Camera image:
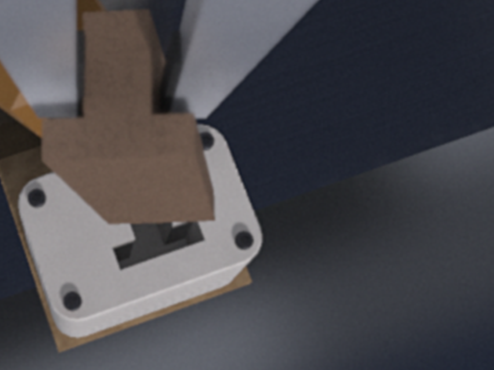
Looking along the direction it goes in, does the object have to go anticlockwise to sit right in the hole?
Yes

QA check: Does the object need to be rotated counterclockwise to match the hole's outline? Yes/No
Yes

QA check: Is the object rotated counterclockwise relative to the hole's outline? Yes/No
No

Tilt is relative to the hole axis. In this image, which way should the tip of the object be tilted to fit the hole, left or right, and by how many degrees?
Left, 9 degrees

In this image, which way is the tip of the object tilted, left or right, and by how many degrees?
Right, 9 degrees

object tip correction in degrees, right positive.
-9

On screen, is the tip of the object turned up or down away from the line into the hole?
up

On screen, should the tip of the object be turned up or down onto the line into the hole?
down
